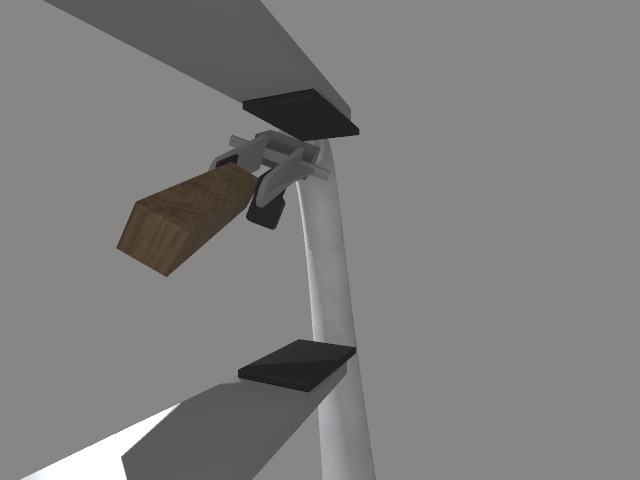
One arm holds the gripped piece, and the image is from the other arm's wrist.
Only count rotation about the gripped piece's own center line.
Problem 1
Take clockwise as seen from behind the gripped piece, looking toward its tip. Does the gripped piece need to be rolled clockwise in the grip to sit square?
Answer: yes

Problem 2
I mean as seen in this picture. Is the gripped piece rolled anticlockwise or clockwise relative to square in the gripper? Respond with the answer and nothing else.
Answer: clockwise

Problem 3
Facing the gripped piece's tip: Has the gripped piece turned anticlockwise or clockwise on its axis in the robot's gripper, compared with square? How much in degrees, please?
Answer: clockwise, 13 degrees
